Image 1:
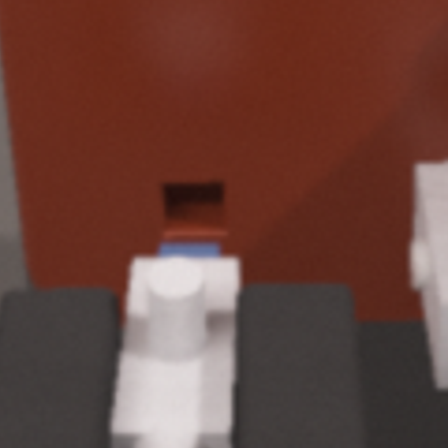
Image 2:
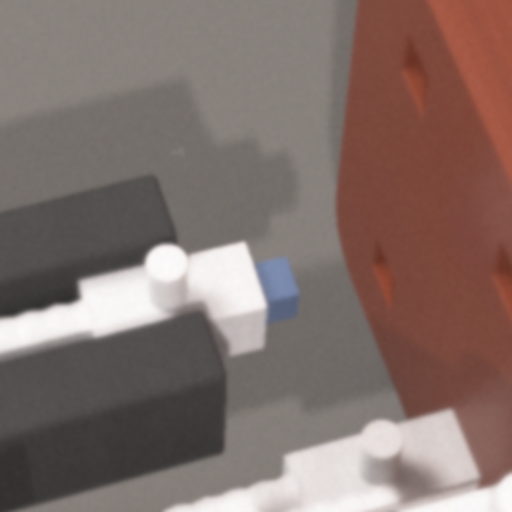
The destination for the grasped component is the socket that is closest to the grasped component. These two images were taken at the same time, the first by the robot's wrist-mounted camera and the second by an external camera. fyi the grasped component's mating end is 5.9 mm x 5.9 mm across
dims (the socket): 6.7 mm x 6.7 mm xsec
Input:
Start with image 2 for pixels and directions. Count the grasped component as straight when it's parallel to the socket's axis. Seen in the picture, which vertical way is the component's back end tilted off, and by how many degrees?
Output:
Up, 2°
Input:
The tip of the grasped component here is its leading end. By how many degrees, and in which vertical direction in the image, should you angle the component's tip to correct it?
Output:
2° up
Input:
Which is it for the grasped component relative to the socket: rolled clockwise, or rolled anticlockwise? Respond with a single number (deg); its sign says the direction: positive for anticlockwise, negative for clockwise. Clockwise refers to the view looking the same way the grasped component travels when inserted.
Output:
-1
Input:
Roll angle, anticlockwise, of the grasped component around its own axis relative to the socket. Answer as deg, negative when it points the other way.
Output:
-1
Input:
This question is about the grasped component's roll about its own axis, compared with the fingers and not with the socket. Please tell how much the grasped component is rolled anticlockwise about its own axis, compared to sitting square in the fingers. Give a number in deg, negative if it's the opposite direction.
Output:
0
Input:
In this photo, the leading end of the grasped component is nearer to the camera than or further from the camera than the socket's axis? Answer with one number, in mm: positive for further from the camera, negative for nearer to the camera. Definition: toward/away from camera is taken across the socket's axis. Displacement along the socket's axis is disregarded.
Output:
-2.7
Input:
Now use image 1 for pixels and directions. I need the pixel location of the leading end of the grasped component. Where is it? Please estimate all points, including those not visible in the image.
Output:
[190, 266]
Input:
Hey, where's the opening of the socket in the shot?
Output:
[194, 209]
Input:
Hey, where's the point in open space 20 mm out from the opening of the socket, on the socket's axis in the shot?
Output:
[189, 338]
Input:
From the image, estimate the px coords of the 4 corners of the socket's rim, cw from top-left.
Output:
[161, 185], [223, 183], [225, 232], [165, 234]
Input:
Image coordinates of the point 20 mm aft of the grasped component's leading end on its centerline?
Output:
[178, 415]
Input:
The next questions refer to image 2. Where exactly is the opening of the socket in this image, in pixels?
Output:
[383, 273]
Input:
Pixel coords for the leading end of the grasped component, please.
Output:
[292, 286]
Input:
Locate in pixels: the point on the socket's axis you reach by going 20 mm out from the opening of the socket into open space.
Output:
[239, 311]
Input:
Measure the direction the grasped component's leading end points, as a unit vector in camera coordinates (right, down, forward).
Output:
[0.96, -0.23, 0.14]
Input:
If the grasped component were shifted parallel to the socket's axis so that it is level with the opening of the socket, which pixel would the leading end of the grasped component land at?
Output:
[385, 261]
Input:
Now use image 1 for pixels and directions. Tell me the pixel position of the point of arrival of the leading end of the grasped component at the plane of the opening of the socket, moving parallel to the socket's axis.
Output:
[193, 187]
